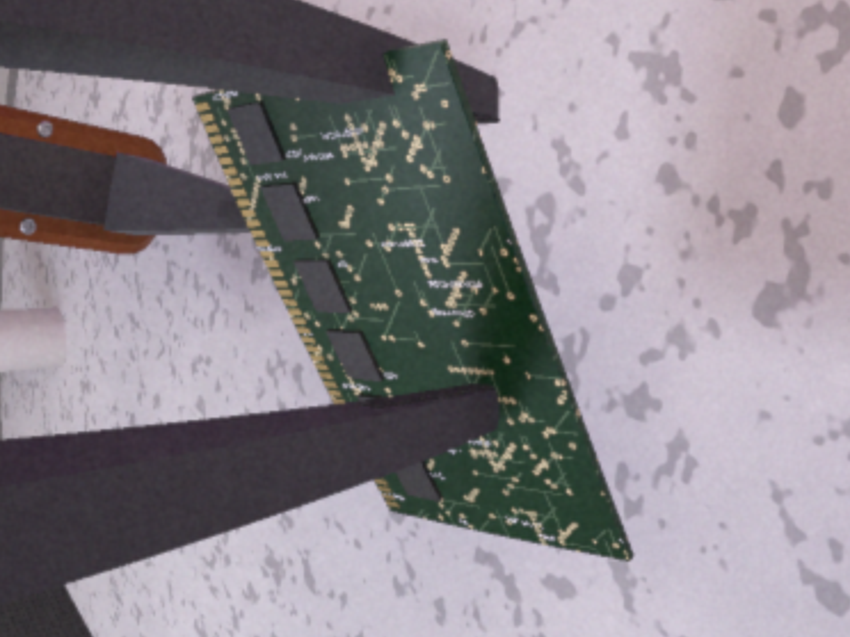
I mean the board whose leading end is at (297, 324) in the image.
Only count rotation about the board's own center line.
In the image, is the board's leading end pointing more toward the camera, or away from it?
away
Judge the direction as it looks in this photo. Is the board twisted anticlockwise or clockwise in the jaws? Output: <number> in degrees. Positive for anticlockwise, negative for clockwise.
30
